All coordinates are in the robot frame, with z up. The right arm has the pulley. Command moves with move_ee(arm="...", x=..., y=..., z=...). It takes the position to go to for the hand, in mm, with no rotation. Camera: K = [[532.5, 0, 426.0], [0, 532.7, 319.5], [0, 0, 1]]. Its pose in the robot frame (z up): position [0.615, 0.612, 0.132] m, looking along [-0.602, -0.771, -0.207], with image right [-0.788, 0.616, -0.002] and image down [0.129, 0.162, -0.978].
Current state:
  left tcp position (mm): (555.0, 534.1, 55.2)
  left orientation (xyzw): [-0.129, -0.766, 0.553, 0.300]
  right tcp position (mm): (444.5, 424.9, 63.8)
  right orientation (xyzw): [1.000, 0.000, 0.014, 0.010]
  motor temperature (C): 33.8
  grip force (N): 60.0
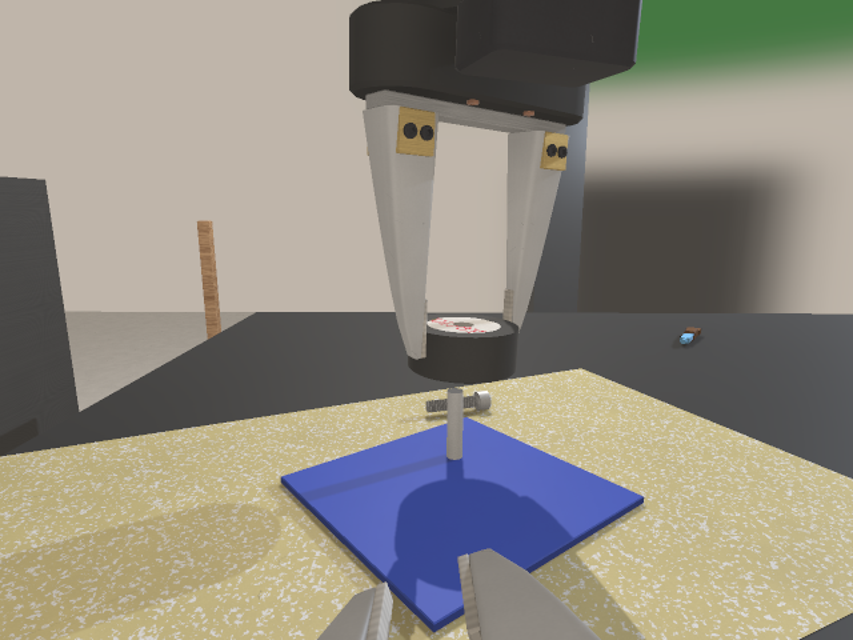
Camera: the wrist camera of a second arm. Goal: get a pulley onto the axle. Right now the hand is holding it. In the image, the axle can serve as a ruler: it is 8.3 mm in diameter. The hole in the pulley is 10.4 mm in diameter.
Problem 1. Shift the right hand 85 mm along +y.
move_ee(arm="right", x=444.5, y=509.9, z=63.8)
